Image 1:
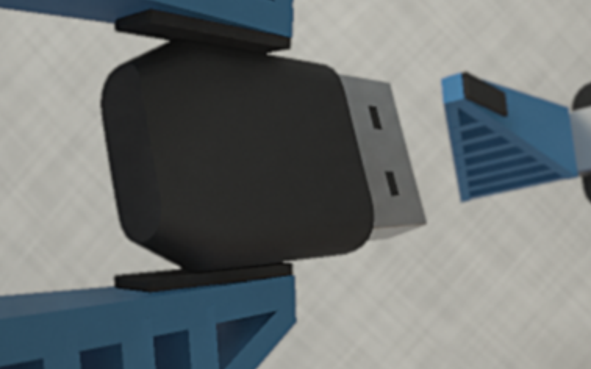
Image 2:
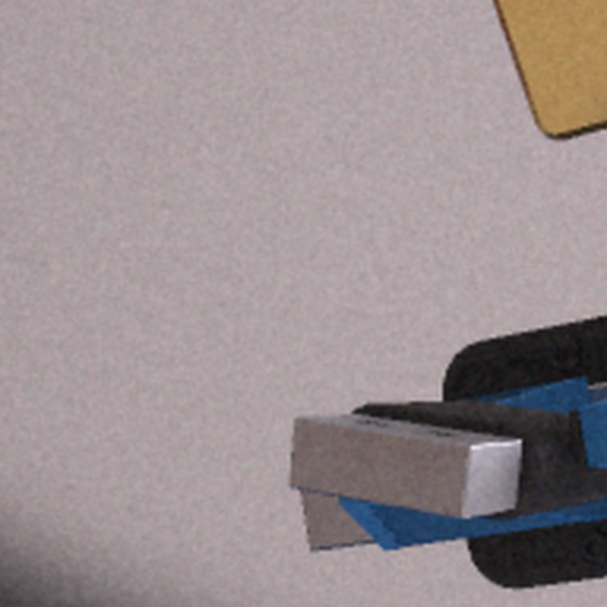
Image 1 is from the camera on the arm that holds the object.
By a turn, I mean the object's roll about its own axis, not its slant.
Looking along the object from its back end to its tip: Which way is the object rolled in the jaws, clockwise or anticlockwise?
anticlockwise

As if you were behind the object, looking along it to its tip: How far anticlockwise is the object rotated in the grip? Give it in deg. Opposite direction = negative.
16.7

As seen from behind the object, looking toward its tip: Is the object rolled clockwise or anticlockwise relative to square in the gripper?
anticlockwise

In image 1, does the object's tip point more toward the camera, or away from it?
away

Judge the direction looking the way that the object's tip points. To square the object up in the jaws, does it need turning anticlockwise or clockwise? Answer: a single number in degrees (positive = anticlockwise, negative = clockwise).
-16.7
